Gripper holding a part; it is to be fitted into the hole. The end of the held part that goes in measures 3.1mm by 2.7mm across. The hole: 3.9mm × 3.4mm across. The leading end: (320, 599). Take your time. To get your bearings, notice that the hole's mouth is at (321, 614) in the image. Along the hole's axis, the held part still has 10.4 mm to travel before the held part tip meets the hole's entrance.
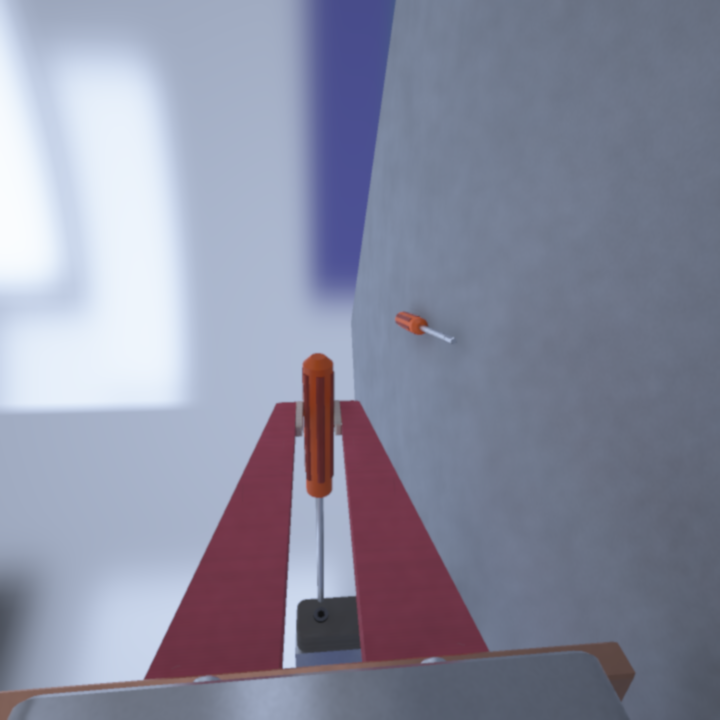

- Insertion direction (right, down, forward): [-0.03, 0.89, 0.45]
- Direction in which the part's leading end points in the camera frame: [-0.03, 0.89, 0.45]
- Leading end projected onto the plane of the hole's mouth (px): (321, 614)

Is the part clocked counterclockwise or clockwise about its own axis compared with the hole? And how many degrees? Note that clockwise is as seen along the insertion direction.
Hard to tell from this view: probably between 27° clockwise and 9° counterclockwise. A closer look or another angle would help.

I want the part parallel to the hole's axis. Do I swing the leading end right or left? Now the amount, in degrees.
0°
